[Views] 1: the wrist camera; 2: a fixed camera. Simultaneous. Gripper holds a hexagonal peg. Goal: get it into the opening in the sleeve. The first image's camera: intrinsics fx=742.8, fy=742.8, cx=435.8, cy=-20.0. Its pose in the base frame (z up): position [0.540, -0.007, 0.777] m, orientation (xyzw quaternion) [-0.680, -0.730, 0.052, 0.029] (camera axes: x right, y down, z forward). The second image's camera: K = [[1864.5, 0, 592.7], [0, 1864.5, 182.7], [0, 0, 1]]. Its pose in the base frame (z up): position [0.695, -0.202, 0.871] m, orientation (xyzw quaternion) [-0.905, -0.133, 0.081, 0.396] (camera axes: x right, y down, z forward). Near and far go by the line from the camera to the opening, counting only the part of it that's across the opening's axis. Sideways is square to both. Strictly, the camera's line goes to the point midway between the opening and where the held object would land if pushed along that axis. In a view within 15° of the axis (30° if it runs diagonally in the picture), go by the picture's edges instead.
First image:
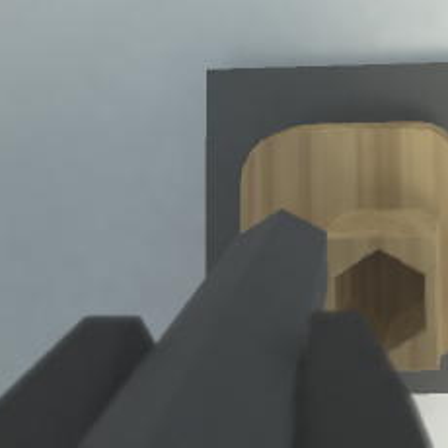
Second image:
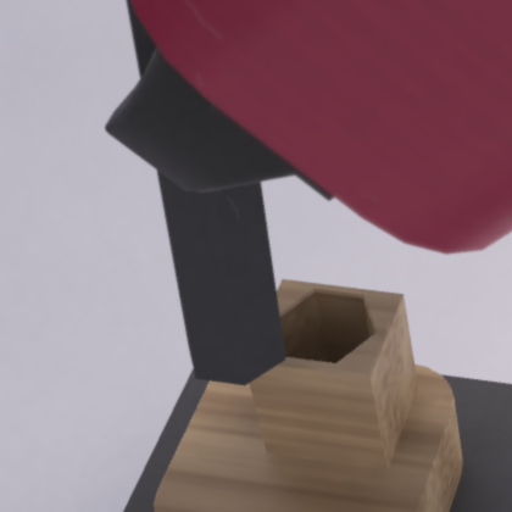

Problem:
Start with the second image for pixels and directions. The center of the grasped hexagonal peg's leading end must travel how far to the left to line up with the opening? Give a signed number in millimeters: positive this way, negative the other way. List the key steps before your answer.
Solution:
Leading end at x=237, y=358, opening at x=324, y=325
Gap along the axis ≈ 6.1 mm
Pushed straight in, it lands at x=244, y=383
Its miss has a component of 91.2 px to the left
Scale that way ≈ 6.26 px/mm
Offset = 91.2 / 6.26 = 14.6 mm
=> -14.6

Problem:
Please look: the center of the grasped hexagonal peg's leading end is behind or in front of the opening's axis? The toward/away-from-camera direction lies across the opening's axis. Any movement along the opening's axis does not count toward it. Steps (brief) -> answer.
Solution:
The second image: leading end at x=237, y=358, opening at x=324, y=325
The first image: leading end at x=282, y=259, opening at x=379, y=303
Let g be the gap along the axis, d the offset away from the second image's camera, and s the offset to the right in the second image
s ≈ -14.6 mm
In the second image it looks -2.3 mm out along the axis: 0.7 g + 0.71 d + 0.02 s = -2.3
In the first image it looks -1.2 mm out along the axis: 0.31 g - 0.71 d + 0.63 s = -1.2
Solving: g = 5.9 mm, d = -8.7 mm
=> in front

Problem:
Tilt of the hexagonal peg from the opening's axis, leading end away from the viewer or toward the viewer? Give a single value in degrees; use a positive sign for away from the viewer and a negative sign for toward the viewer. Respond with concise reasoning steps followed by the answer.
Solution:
Leading end at x=237, y=358
30 mm back along its center line: x=213, y=204
If it were straight, that would be at x=203, y=220
The difference has a component of 14.8 px away from the viewer
At about 4.48 px/mm, that's 14.8 / 4.48 = 3.3 mm
Its tail end leans asin(3.3 / 30) = 6° that way, so its leading end points toward the viewer
=> -6

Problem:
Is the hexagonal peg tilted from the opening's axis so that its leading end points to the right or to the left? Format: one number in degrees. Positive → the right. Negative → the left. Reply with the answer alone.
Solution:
-4

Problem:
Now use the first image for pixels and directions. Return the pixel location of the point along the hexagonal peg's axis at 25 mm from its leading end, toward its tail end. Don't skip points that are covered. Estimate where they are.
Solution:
x=261, y=310

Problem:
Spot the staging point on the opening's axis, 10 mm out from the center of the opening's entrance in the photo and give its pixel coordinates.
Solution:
x=372, y=324

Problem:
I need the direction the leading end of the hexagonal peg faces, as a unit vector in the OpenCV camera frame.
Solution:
[-0.10, 0.12, 0.99]

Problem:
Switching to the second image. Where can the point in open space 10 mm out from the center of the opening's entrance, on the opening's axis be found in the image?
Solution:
x=316, y=282

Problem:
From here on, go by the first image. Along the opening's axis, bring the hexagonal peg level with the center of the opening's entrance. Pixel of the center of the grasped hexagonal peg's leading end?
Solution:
x=291, y=250

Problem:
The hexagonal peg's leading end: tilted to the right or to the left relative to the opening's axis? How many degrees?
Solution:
left, 6°

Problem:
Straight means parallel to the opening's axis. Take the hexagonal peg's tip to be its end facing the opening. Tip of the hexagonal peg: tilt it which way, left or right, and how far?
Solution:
6° to the right
